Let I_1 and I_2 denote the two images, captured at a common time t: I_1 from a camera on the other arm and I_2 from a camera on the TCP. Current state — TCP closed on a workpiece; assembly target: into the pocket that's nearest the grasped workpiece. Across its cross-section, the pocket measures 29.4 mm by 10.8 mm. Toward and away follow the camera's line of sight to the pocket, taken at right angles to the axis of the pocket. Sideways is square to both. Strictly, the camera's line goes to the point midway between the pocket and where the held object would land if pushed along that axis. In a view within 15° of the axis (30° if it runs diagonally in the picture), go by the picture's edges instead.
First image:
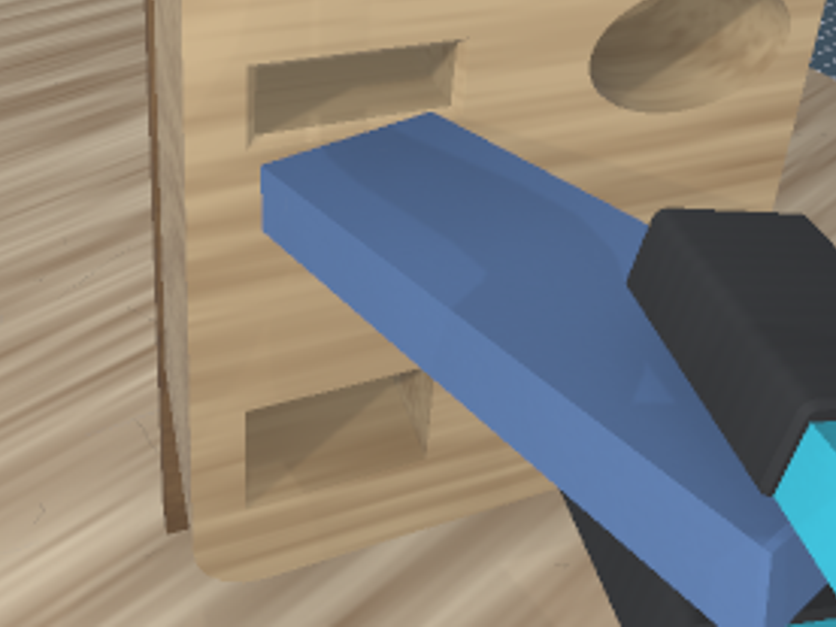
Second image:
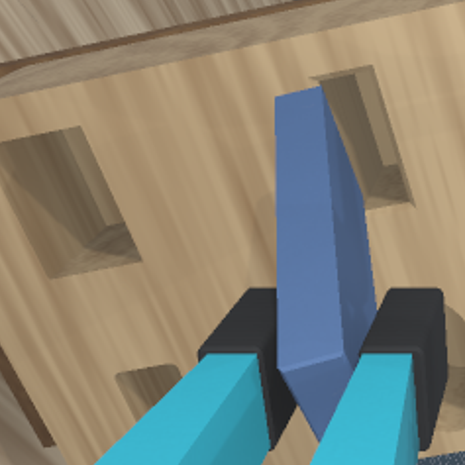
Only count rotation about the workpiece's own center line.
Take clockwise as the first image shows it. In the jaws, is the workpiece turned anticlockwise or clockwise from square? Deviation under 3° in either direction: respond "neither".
anticlockwise
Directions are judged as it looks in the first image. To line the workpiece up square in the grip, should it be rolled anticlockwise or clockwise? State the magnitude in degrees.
clockwise, 7.4°
